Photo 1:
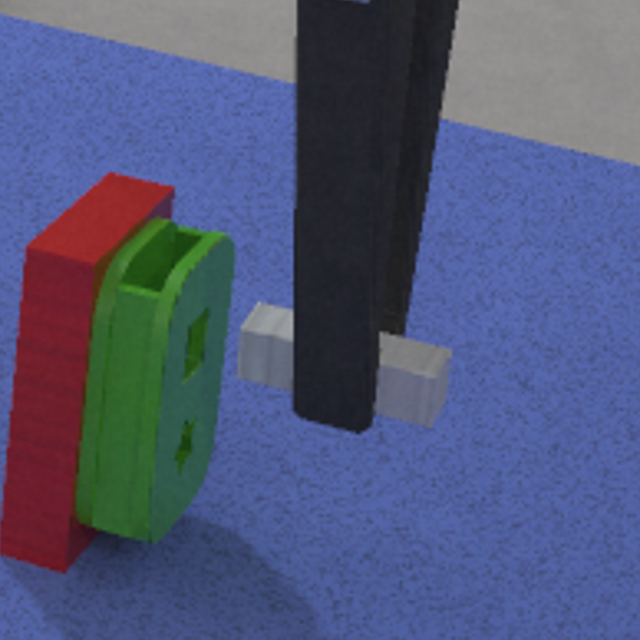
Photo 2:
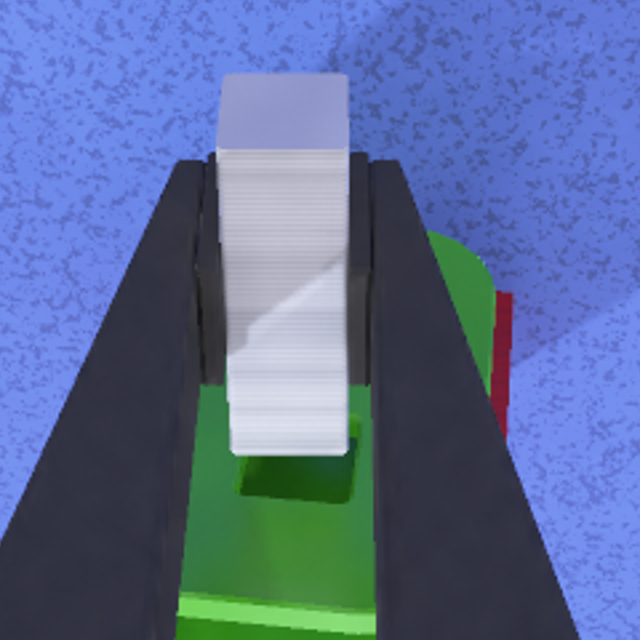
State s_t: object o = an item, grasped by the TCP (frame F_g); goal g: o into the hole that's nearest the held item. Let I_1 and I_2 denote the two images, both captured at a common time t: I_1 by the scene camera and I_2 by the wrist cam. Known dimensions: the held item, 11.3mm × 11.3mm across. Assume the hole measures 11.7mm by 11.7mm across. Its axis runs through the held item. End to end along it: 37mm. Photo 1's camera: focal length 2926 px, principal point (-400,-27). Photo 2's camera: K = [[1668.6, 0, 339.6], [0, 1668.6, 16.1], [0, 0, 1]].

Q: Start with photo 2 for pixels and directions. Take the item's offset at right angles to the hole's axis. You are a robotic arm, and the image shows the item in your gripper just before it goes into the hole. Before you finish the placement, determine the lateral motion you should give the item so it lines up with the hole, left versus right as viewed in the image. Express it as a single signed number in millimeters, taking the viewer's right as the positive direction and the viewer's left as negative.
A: +0.8 mm
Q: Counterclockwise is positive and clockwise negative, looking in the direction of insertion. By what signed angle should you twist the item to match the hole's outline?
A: -6.8°
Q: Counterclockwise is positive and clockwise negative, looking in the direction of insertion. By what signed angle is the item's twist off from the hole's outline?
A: +6.8°
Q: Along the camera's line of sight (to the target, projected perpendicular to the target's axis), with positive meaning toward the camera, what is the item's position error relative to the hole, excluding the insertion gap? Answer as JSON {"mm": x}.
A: {"mm": 3.6}
